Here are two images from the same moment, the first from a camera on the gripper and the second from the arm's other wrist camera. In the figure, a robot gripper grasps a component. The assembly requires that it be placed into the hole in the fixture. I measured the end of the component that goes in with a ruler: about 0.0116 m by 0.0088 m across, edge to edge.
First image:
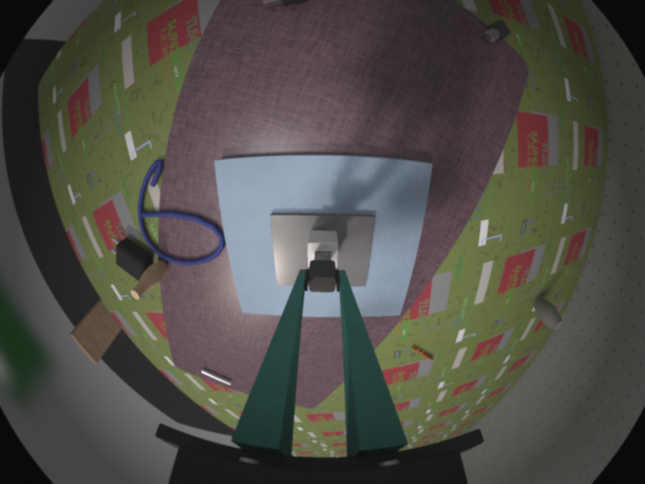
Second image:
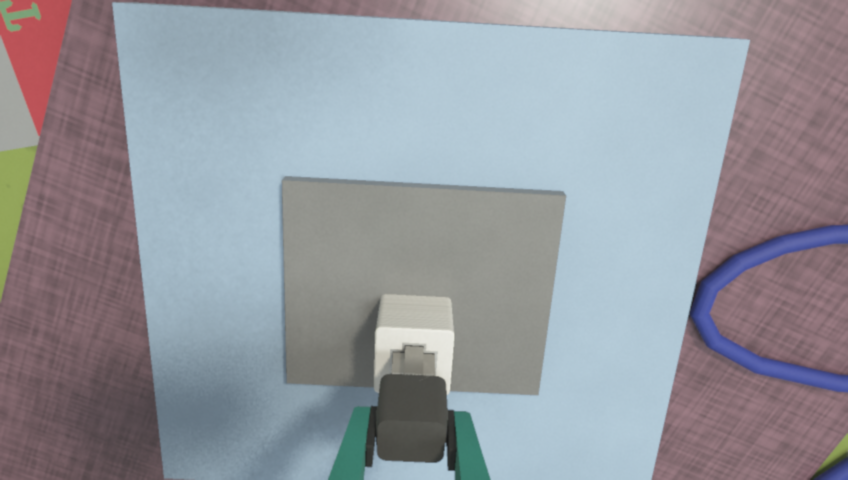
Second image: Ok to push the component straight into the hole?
Yes. It's lined up and straight, so slide it straight in.
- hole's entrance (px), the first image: (322, 256)
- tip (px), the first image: (322, 256)
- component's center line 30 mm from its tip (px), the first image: (322, 280)
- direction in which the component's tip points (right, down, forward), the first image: [0.01, -0.45, 0.89]
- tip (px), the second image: (413, 363)
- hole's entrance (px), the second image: (413, 362)
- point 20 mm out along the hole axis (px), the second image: (411, 405)
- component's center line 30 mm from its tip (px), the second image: (411, 430)
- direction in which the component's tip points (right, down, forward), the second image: [0.00, -0.35, 0.94]
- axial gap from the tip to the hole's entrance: 0 mm
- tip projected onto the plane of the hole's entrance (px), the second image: (413, 362)
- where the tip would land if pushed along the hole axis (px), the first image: (322, 256)

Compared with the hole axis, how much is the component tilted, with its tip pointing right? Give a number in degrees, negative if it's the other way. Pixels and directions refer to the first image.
0
